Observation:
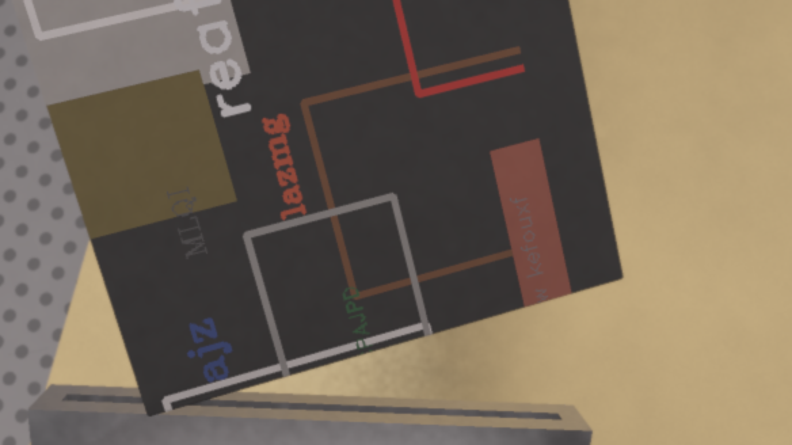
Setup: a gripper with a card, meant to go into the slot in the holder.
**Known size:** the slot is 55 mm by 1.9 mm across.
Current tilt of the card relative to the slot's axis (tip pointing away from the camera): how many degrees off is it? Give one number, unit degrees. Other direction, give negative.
-8
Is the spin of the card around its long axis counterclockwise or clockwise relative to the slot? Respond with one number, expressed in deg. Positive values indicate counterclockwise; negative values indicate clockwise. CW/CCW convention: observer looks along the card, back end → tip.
8
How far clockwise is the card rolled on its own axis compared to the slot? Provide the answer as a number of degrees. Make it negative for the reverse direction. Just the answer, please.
-8
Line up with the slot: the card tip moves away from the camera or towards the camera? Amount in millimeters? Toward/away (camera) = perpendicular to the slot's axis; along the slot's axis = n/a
towards, 0.4 mm
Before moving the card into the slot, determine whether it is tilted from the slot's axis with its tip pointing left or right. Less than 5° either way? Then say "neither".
right
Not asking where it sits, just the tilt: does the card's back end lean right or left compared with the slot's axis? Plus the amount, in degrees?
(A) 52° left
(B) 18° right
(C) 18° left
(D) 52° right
C
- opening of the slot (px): (317, 407)
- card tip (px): (394, 344)
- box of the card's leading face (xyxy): [161, 281, 612, 413]
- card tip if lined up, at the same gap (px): (320, 341)
